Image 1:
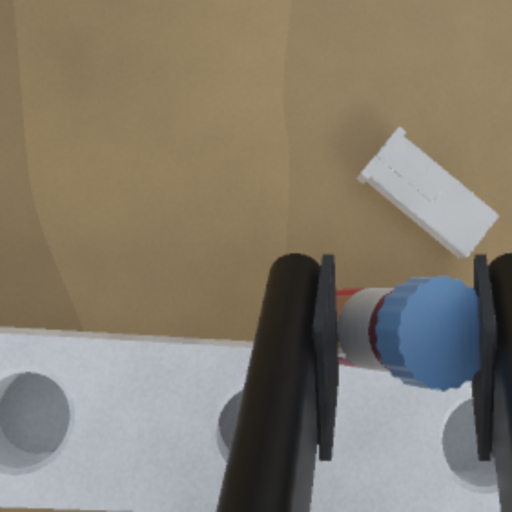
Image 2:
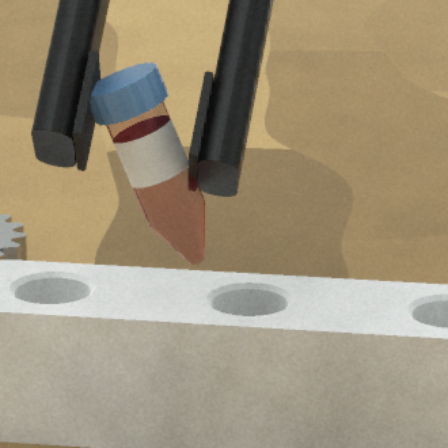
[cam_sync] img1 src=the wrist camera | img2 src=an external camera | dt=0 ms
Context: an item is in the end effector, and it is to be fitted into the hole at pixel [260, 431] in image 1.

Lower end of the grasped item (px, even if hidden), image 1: (317, 325)
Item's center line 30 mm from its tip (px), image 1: (409, 330)
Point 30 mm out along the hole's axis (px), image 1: (263, 458)
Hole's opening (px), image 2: (249, 299)
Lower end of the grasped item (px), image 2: (197, 261)
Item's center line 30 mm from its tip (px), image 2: (139, 124)
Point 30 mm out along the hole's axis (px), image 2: (249, 161)
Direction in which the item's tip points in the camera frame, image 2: [0.36, 0.87, 0.33]
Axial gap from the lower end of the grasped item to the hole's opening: 16 mm
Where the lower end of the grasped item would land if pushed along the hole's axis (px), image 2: (198, 333)
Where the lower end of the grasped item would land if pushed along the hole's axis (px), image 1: (311, 323)
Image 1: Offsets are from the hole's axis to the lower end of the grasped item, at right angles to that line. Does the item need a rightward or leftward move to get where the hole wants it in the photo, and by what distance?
Leftward, 9 mm
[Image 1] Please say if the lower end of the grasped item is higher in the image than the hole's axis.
Yes
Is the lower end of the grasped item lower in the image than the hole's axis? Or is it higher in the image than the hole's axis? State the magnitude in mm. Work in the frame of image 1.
Higher, 19 mm
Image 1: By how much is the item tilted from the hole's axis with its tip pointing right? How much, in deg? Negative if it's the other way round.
-21.7
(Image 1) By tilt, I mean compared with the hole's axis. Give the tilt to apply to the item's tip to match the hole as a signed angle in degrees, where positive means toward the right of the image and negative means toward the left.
+21.7°
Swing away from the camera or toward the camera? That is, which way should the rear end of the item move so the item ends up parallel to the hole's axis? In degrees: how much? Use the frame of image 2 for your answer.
Toward, 2.5°
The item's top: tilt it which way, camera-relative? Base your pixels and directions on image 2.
Toward the camera.
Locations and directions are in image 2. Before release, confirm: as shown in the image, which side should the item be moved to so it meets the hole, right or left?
Right
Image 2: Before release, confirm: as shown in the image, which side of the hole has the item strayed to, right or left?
Left
